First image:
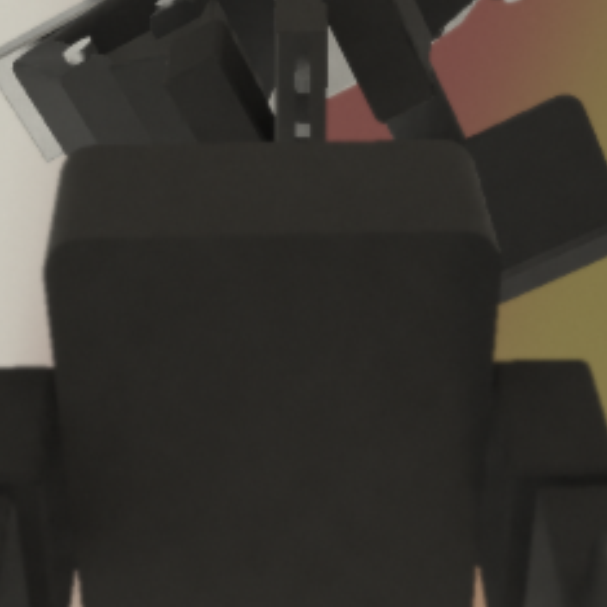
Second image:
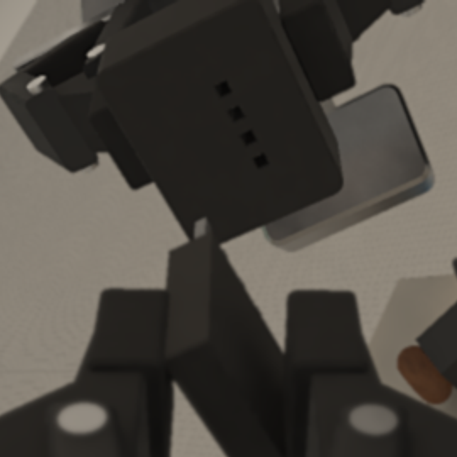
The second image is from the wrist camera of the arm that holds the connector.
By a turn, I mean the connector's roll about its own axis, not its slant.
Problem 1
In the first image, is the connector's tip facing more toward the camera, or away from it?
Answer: Toward
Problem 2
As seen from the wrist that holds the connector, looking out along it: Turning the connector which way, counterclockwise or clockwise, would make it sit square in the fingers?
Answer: Clockwise
